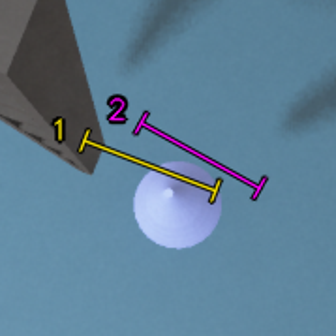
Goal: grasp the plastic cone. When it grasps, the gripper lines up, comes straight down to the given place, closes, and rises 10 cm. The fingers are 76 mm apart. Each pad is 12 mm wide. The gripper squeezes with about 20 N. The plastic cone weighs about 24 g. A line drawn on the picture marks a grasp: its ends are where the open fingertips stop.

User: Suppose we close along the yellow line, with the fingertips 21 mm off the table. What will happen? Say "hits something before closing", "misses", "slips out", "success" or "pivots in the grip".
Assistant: slips out
